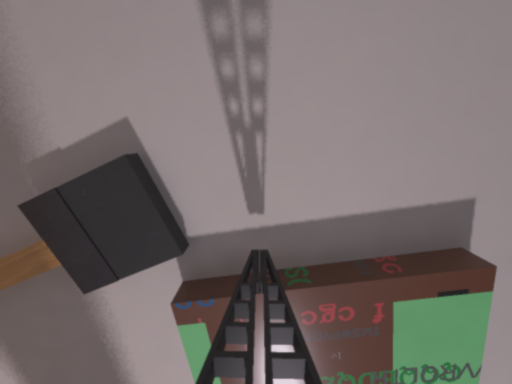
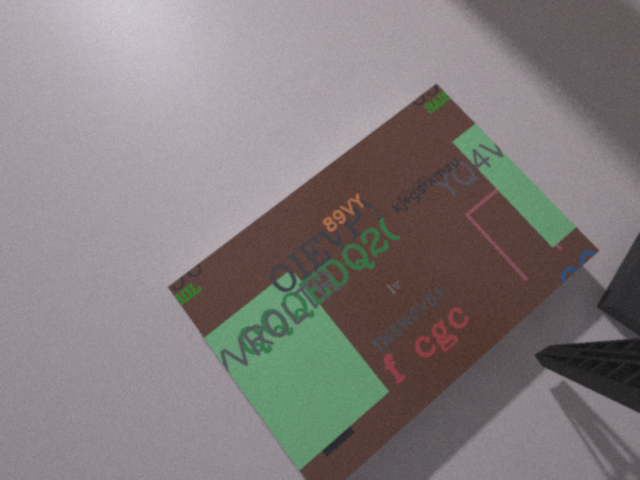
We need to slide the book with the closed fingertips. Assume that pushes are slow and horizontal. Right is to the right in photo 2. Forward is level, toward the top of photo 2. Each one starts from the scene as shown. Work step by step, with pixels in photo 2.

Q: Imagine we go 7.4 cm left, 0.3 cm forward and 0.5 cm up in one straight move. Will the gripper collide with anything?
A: Path of the gripper's tip: [545, 355] to [398, 349]
Height above the table: 1.4 cm to 1.9 cm
After 2.7 cm, a finger hits the book at [484, 354].
Answer: Yes

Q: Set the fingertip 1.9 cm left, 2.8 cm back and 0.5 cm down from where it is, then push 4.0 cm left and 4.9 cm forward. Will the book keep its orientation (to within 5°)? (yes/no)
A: Center of mass: [382, 271]
Path: [508, 413] to [422, 312]
Looking along the push, its line passes 0.2 cm right of the center of mass.
That leaves almost no lever to turn it.
Answer: yes
